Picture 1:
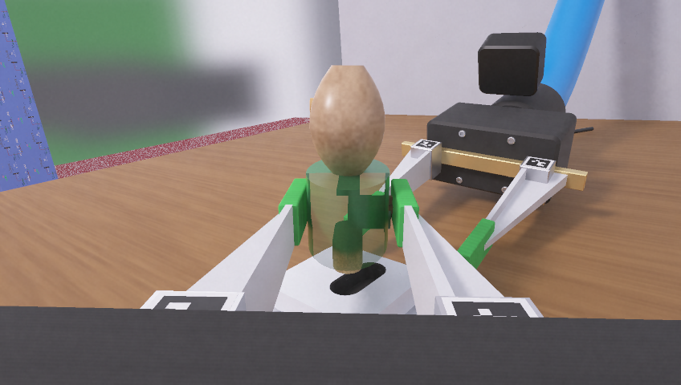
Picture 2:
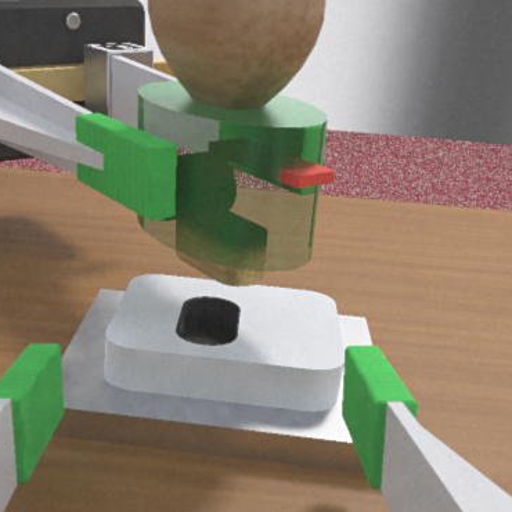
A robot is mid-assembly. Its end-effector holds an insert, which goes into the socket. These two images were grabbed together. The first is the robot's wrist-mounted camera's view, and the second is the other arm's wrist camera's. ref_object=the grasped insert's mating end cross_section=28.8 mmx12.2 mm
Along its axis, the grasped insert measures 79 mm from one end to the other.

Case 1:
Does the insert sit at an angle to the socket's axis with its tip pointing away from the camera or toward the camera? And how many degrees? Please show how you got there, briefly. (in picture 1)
Tip at x=348, y=258
50 mm back along its center line: x=347, y=143
If it were straight, that would be at x=340, y=143
The difference has a component of 0.2 px away from the camera
At about 0.48 px/mm, that's 0.2 / 0.48 = 0.4 mm
Its back end leans asin(0.4 / 50) = 0° that way
So: 0°
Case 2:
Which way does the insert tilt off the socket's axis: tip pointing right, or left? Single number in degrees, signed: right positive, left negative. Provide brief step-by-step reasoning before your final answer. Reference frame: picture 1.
Tip at x=348, y=258
50 mm back along its center line: x=347, y=143
If it were straight, that would be at x=340, y=143
The difference has a component of 7.6 px right
At about 2.55 px/mm, that's 7.6 / 2.55 = 3.0 mm
Its back end leans asin(3.0 / 50) = 3° that way, so its tip points left
So: -3
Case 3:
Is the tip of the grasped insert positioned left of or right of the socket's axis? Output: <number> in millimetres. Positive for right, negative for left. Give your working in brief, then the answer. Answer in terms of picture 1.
Tip at x=348, y=258, socket at x=358, y=277
Gap along the axis ≈ 11.9 mm
Pushed straight in, it lands at x=349, y=282
Its miss has a component of 9.2 px left
Scale that way ≈ 2.25 px/mm
Offset = 9.2 / 2.25 = 4.1 mm
So: -4.1
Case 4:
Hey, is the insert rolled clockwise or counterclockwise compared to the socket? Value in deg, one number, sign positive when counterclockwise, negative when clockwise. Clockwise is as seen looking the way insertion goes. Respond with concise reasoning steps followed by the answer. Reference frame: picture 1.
Across its tip, its midline runs from x=334, y=257 to x=361, y=258
Matched to the socket, that would run from x=338, y=254 to x=358, y=262
So it's rolled about 39° counterclockwise
So: 39
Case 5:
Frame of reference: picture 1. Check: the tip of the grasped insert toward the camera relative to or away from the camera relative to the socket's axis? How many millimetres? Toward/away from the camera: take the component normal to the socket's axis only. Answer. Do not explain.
Toward, 3.6 mm
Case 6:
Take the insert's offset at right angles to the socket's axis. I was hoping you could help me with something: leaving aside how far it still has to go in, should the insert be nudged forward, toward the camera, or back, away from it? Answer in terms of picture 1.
back
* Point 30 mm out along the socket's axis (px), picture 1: x=354, y=215
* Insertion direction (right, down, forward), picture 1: [0.07, 0.95, 0.31]
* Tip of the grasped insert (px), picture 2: x=217, y=266
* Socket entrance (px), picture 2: x=209, y=319
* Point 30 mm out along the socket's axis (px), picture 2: x=221, y=198
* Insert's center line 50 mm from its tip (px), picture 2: x=230, y=49
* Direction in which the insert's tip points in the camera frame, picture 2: [-0.03, 0.87, 0.48]
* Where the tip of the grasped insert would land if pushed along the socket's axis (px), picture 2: x=213, y=311
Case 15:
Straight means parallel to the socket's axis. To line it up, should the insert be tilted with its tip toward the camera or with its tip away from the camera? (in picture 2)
Tilt it 3° with its tip toward the camera.
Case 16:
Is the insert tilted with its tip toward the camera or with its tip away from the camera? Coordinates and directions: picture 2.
It's tilted 3° with its tip away from the camera.
